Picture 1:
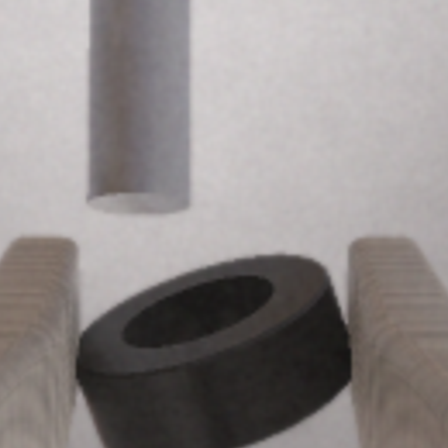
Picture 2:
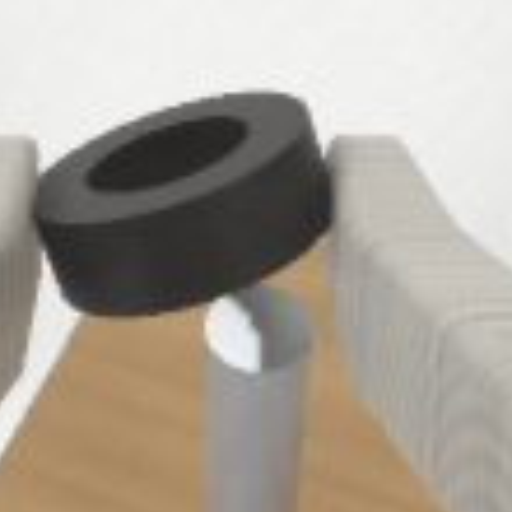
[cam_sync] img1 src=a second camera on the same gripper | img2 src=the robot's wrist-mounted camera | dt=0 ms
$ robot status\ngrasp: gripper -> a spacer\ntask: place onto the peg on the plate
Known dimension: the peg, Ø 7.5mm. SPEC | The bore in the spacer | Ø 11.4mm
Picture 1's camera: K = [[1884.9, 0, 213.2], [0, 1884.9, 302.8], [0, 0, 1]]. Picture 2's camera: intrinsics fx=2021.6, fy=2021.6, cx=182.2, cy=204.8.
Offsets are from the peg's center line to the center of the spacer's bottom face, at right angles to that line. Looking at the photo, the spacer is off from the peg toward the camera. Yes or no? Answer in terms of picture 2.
No

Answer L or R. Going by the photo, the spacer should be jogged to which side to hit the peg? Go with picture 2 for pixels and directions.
R

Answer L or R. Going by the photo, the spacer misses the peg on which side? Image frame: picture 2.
L

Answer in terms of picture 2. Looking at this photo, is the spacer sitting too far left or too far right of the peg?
It's sitting too far left.

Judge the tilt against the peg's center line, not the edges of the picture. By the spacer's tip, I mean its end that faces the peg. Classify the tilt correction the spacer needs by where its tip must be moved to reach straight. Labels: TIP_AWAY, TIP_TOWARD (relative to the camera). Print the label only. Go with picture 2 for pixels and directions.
TIP_AWAY

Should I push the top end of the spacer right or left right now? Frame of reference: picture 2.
Right

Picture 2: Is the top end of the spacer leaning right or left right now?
Left

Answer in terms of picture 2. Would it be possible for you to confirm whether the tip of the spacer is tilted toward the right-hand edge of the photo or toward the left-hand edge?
It is tilted toward the right-hand edge.
